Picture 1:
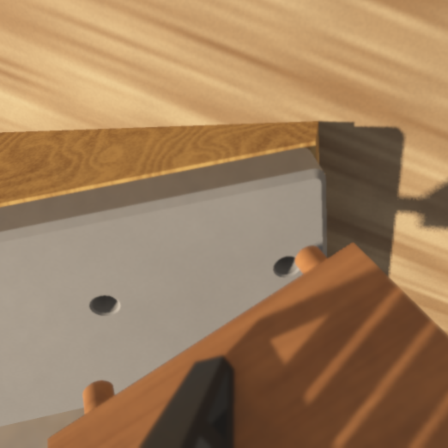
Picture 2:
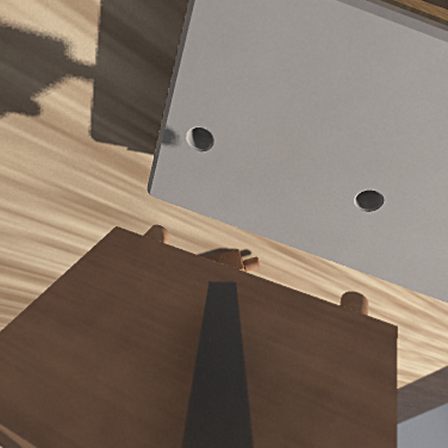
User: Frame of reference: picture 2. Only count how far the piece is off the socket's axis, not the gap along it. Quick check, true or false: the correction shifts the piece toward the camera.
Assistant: True
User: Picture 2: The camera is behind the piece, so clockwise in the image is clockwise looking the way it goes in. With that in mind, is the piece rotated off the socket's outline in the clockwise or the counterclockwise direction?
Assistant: It's rotated off in the counterclockwise direction.
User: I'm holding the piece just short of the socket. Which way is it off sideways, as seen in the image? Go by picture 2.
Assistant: Left.
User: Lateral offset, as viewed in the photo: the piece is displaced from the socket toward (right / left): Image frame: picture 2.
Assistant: Left
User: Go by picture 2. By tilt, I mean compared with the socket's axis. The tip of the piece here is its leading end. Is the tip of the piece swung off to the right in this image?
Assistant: Yes.
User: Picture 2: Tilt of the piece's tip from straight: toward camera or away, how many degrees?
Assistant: Away, 4.3°
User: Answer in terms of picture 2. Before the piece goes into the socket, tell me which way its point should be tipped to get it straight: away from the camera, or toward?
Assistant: Toward
